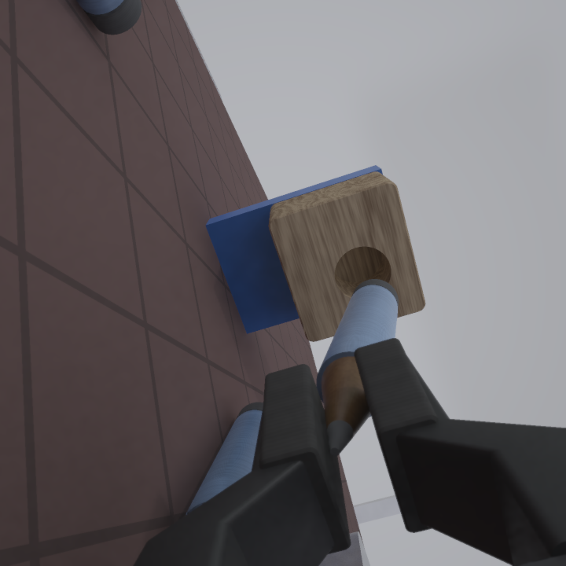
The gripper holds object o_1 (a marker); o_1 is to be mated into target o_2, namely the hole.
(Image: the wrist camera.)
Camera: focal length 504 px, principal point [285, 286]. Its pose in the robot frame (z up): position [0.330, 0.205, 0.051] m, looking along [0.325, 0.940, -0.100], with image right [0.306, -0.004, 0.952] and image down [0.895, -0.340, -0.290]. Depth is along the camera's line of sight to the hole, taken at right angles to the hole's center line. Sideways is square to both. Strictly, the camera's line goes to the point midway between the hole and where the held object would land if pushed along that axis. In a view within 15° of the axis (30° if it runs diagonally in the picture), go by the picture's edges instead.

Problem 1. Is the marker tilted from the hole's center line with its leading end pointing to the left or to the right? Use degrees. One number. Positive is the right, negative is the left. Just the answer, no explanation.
10
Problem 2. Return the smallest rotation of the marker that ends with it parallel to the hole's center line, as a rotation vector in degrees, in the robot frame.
[-12, 0, 10]
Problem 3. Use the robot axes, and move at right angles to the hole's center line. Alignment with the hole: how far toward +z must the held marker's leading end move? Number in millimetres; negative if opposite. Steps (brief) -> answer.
Move to the right ≈ 0.1 mm, along [-0.15, 0.00, 0.99]
Move further from the camera ≈ -1.1 mm, along [0.99, 0.00, 0.15]
z: 0.1 × 0.99 + -1.1 × 0.15 = -0.1 mm
Answer: -0.1
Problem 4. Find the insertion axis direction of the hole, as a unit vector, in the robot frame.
[0.00, 1.00, 0.00]
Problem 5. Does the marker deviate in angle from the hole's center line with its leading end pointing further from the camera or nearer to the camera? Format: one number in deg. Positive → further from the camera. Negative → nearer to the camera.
11
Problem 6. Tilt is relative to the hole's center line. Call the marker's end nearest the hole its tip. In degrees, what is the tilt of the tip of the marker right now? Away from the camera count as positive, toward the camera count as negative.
+11°
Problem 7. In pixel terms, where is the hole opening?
[362, 273]
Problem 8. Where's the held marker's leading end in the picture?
[375, 300]
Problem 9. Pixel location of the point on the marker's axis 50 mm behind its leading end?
[362, 349]
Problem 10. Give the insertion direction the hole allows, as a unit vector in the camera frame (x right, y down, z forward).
[0.00, -0.34, 0.94]
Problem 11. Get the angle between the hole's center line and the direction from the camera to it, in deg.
20 deg
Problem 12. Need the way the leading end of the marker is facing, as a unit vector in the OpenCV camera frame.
[0.24, -0.24, 0.94]
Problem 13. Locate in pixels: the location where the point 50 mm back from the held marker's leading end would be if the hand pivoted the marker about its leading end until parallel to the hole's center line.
[406, 368]
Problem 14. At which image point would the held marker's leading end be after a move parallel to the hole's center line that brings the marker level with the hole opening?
[363, 276]
